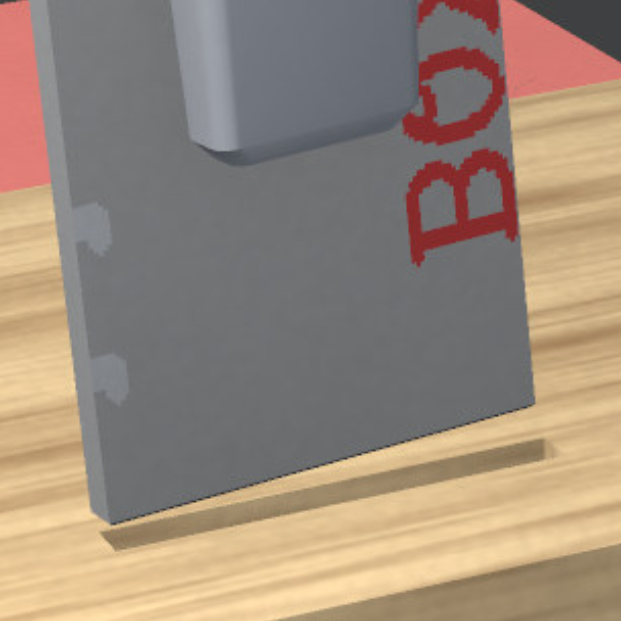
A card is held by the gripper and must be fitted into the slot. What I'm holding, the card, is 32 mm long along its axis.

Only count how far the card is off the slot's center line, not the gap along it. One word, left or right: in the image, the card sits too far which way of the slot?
left

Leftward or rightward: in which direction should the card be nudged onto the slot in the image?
Rightward

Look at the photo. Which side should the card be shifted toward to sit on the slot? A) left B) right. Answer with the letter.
B

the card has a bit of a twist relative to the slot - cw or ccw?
ccw

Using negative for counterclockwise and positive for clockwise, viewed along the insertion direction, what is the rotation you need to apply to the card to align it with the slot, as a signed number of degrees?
+5.3°

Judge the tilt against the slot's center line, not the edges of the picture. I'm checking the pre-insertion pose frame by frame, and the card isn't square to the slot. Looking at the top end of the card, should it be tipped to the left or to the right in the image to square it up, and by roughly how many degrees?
To the right, about 3.5°

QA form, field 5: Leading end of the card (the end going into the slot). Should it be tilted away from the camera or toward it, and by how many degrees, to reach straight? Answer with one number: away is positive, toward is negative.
3.8°
